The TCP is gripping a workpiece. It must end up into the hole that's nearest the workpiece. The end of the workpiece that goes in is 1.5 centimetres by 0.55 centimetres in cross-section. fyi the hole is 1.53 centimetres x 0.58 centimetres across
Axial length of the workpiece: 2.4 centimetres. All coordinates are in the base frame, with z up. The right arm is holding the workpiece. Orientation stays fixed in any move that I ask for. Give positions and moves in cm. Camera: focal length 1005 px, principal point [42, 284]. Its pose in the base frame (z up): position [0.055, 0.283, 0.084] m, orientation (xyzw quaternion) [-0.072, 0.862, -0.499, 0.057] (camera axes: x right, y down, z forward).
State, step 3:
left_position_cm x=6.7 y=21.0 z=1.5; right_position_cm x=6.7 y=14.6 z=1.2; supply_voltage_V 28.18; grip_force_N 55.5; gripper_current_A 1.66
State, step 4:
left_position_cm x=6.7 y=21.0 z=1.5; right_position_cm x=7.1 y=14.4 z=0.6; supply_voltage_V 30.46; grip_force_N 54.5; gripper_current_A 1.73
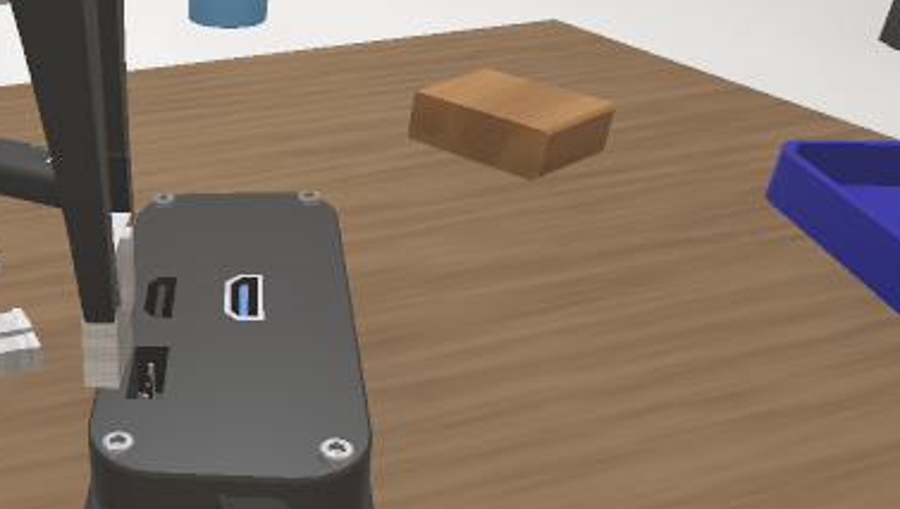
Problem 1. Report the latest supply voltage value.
30.46 V
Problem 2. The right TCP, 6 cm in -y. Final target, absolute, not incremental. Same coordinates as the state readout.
x=7.1 y=8.4 z=0.6
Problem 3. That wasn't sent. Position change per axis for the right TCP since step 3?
x=0.4 y=-0.2 z=-0.6
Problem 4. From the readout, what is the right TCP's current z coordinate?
0.6
